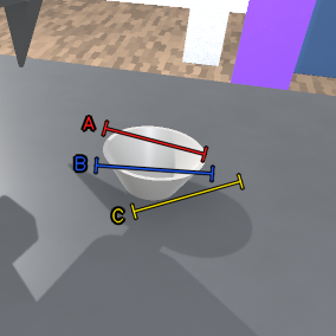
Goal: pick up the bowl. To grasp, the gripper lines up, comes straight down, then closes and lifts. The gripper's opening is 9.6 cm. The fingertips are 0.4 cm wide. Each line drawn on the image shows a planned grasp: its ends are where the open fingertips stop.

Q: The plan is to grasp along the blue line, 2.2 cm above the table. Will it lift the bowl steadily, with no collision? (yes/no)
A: yes
